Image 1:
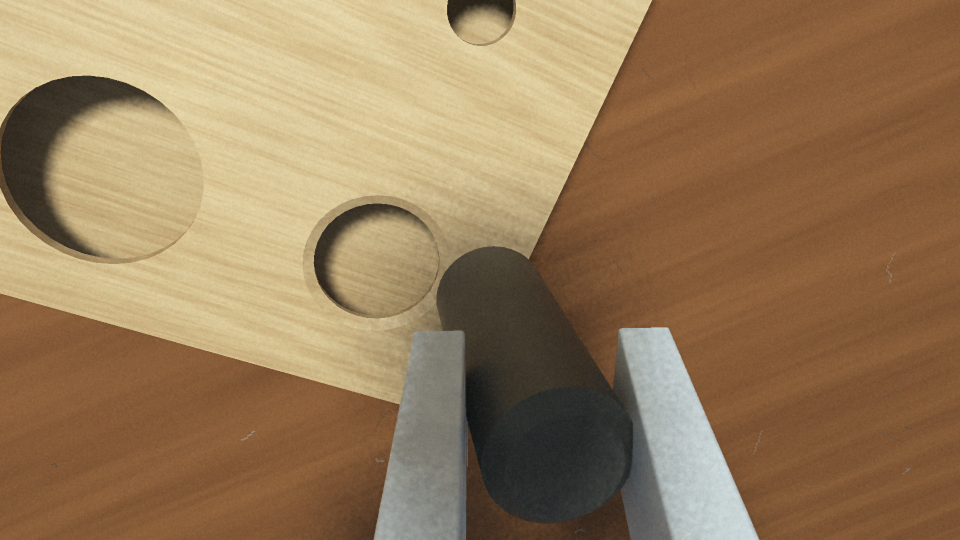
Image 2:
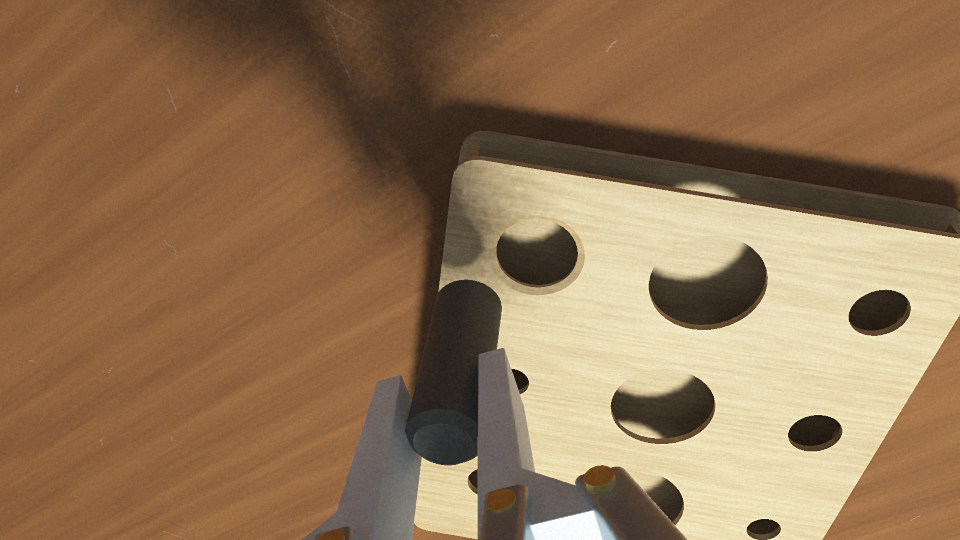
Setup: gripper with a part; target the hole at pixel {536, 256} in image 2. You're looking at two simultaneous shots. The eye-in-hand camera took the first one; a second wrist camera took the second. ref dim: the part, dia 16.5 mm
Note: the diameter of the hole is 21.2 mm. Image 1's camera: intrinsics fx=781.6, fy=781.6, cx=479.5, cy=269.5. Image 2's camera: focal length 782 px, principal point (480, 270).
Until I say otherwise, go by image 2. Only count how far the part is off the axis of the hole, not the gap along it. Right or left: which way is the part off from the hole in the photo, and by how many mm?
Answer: Left, 15.2 mm
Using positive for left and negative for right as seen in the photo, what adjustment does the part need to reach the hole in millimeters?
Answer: -15.2 mm
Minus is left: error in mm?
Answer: -15.2 mm
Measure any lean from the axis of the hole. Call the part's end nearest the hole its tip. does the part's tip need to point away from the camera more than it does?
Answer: yes
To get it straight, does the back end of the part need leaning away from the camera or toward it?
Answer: Toward the camera
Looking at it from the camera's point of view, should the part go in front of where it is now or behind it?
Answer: front
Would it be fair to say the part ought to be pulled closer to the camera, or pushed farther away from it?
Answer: pulled
